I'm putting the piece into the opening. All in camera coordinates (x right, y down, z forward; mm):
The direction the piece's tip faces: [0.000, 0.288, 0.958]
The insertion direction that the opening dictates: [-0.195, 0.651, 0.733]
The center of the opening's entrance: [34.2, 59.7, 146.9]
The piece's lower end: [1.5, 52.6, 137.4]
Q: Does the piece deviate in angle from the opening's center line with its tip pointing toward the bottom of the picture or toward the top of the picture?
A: Up
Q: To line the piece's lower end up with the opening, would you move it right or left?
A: Right
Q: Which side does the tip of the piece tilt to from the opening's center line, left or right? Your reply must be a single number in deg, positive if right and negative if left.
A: 10
